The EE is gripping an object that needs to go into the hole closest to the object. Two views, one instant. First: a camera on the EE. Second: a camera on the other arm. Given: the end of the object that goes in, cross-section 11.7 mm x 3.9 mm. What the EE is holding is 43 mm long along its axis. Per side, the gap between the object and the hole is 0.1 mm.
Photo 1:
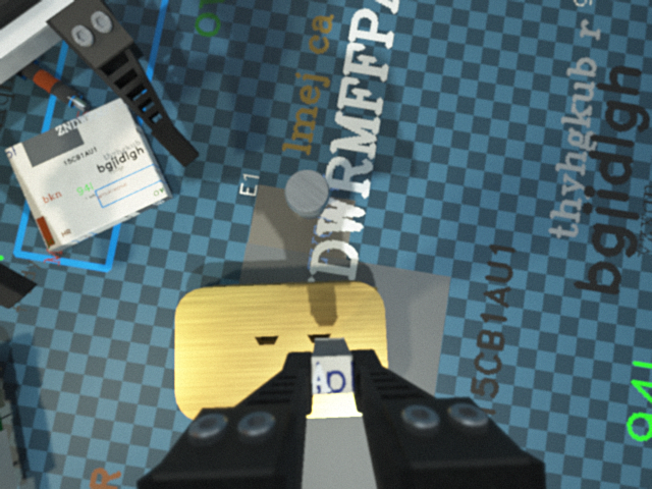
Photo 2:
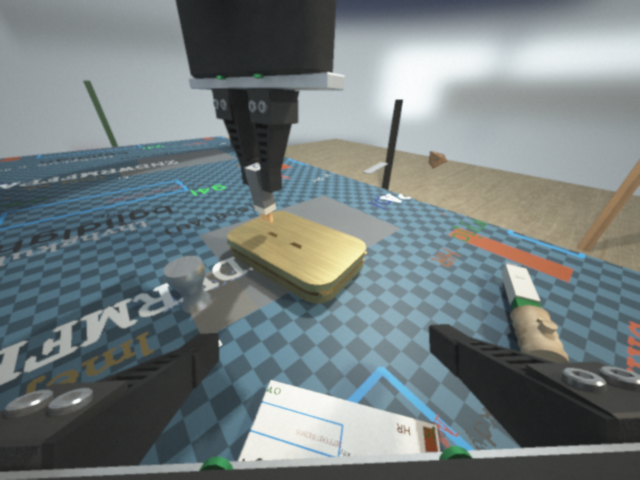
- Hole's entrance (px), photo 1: [319, 338]
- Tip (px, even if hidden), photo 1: [329, 346]
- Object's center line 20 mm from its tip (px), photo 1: [330, 357]
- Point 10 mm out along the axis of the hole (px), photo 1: [319, 344]
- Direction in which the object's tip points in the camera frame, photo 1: [-0.01, 0.16, 0.99]
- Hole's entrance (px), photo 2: [272, 234]
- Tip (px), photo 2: [268, 220]
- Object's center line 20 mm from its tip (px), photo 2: [262, 197]
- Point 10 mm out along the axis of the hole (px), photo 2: [271, 223]
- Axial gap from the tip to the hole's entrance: 10.9 mm
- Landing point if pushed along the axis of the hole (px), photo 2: [269, 232]
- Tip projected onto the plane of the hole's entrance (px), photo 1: [329, 339]

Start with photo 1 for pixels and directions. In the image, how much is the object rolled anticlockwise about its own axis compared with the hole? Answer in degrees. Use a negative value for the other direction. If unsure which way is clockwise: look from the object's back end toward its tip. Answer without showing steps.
0

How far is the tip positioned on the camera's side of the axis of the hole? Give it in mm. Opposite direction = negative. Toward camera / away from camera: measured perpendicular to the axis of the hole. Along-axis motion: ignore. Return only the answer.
-0.8

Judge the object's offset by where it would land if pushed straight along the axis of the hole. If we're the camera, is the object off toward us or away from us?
away from us

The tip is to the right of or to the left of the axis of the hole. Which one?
Right

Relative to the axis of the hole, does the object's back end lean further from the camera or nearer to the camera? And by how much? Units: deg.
6° nearer

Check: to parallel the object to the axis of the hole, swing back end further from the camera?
Yes

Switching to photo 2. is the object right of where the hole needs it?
no

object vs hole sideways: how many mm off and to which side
2.3 mm, left
